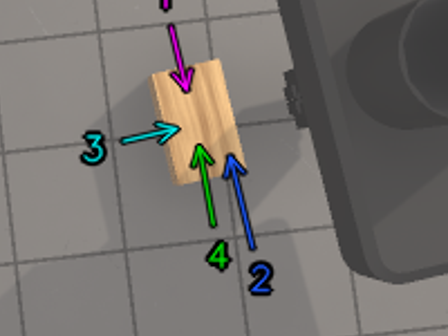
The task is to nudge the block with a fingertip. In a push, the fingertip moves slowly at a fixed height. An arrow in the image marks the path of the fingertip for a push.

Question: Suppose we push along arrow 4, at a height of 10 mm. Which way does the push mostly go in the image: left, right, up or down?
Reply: up

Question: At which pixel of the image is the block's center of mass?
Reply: [195, 122]

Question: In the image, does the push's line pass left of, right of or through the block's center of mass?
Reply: Through it

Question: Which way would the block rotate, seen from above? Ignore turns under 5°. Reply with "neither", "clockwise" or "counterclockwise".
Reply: neither
